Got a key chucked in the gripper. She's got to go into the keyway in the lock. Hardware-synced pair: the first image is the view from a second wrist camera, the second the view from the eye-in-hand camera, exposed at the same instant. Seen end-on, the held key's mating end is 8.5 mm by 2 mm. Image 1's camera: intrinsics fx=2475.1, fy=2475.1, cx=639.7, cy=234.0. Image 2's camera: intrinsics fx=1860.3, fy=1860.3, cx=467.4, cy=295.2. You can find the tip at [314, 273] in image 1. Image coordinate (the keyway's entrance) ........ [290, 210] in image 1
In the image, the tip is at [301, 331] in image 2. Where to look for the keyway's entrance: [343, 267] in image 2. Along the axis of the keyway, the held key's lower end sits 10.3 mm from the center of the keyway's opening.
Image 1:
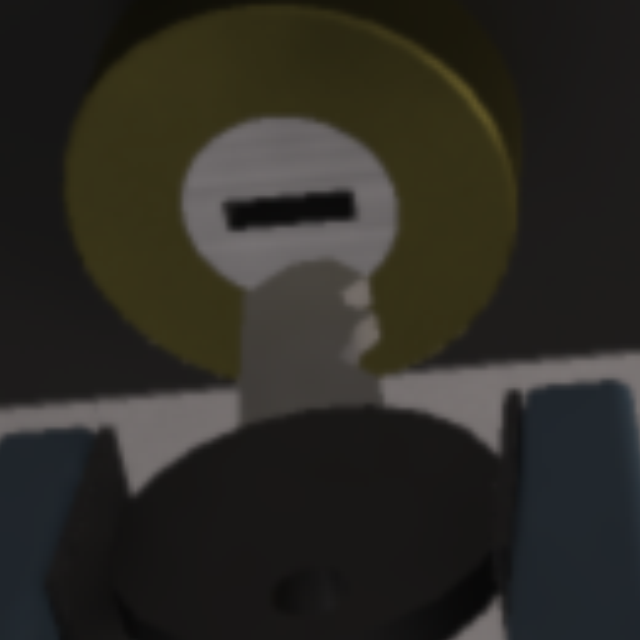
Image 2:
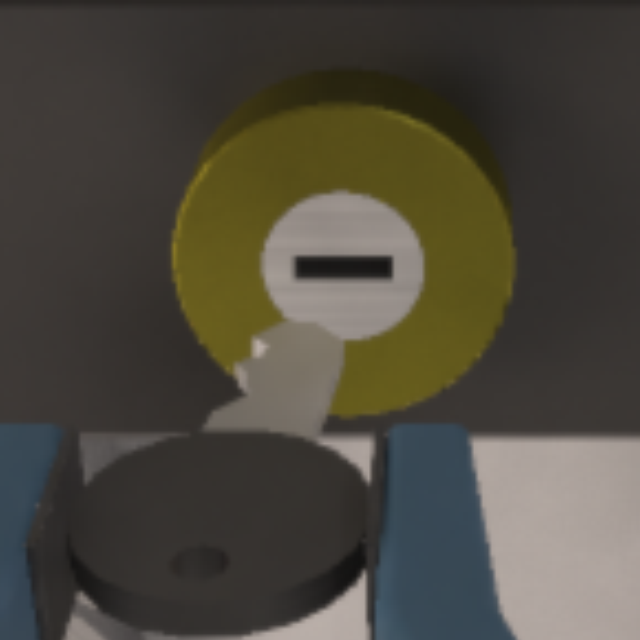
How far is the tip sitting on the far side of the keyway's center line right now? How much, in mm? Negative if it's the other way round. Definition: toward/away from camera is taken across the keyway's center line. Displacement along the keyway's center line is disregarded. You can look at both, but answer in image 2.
+1.9
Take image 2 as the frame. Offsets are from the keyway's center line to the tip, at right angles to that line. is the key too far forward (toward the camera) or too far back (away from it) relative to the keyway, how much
too far back, 1.9 mm
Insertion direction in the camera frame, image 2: [0.00, -0.42, 0.91]
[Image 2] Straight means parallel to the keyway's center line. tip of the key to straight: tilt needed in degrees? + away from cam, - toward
+4°
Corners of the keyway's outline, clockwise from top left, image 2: [292, 255], [393, 255], [393, 280], [293, 280]
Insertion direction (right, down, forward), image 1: [-0.01, -0.54, 0.84]
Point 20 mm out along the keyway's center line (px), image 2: [328, 368]
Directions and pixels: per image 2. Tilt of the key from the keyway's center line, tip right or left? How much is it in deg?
Right, 6°
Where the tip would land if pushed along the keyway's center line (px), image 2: [310, 281]
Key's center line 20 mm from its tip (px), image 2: [250, 459]
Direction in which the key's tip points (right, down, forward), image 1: [-0.12, -0.48, 0.87]
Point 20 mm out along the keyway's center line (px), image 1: [253, 385]
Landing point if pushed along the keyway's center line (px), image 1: [330, 188]
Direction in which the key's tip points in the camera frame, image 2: [0.11, -0.46, 0.88]
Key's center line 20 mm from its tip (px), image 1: [314, 448]
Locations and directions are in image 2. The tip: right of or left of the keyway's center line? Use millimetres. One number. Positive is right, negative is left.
-2.7
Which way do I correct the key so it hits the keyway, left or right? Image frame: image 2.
right
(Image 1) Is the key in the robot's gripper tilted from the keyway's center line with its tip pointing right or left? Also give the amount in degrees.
Left, 5°
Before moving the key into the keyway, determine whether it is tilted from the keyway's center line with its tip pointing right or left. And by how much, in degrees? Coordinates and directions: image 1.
Left, 5°
